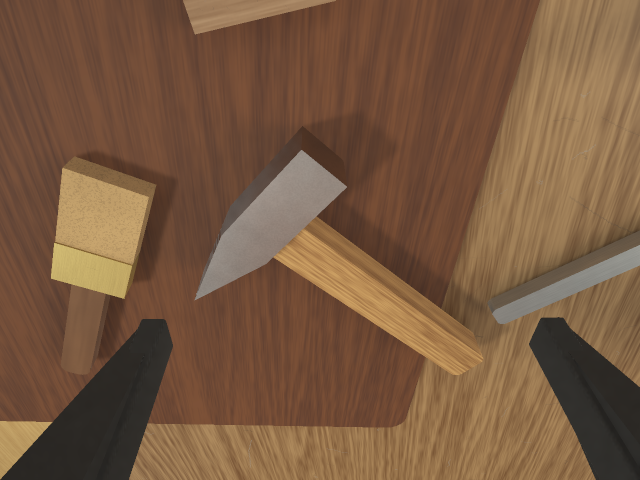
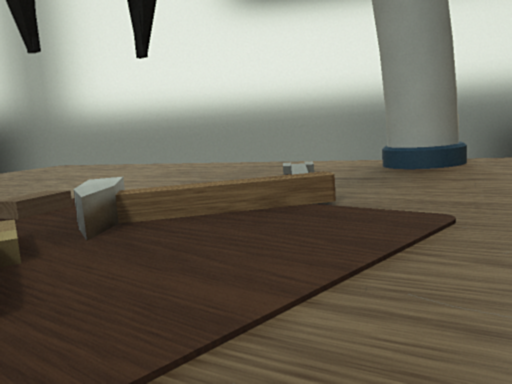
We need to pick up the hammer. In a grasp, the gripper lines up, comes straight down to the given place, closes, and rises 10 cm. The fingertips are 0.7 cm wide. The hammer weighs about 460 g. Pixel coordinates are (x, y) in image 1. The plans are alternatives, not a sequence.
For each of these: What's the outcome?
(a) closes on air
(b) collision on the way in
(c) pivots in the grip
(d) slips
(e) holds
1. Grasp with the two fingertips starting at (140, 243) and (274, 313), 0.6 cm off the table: b
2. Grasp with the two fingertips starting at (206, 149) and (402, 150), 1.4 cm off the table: d
